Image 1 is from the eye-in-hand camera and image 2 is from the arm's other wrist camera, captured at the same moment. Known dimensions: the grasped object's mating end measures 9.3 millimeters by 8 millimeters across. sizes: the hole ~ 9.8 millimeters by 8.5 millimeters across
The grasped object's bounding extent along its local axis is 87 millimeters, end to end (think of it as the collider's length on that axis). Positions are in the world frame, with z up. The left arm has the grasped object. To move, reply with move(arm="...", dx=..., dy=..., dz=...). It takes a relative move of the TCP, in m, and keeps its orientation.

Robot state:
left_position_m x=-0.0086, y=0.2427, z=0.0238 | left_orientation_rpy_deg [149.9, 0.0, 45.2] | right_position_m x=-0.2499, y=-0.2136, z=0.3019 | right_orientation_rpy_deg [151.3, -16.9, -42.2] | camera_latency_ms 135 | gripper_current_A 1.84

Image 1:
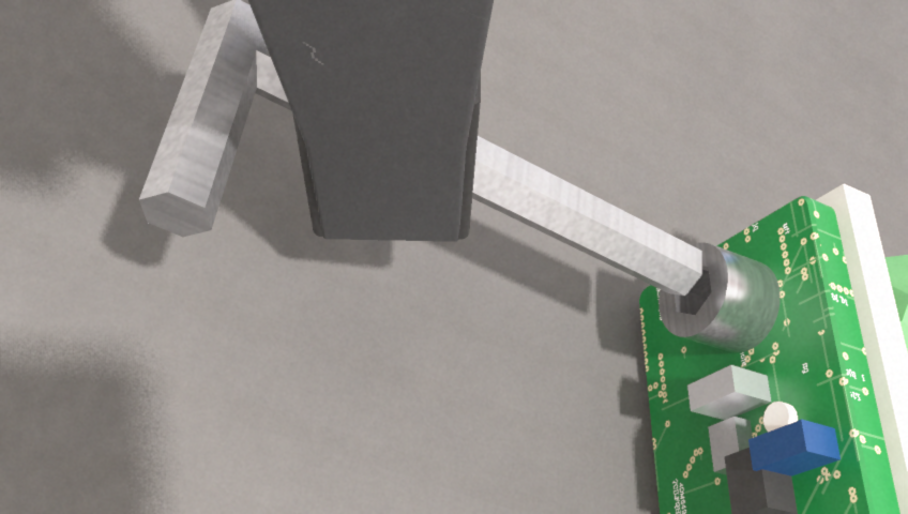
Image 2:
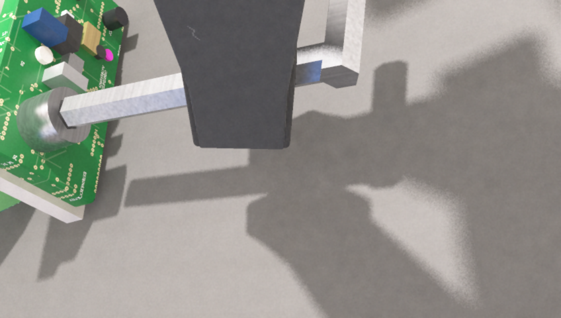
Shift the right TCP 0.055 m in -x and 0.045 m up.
move(arm="right", dx=-0.0550, dy=0.0000, dz=0.0450)
